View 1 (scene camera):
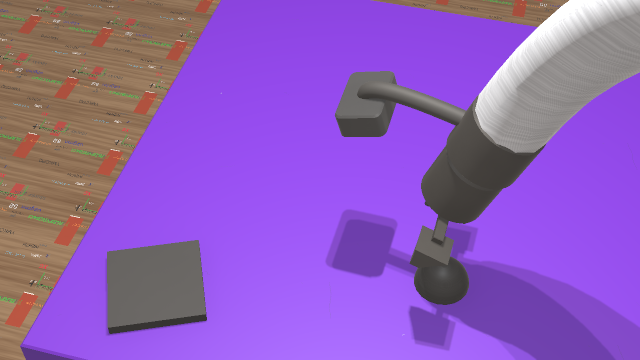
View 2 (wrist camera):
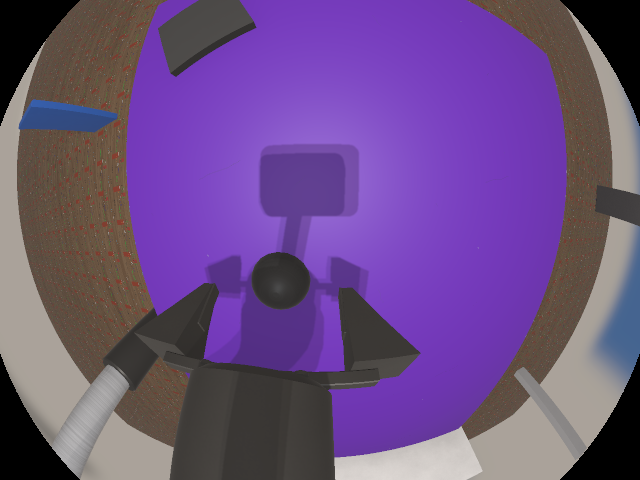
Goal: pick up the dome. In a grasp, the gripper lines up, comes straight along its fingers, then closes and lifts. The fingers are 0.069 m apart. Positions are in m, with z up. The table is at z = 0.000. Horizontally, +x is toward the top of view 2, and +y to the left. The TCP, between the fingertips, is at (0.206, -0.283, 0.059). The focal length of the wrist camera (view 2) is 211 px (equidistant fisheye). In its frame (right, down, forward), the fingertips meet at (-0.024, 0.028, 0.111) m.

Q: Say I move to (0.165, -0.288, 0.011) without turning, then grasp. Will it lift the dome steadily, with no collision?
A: No

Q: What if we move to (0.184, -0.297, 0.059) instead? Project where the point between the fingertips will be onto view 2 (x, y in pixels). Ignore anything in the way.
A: (302, 322)

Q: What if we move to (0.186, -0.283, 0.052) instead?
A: (279, 313)

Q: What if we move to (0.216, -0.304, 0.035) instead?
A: (313, 257)
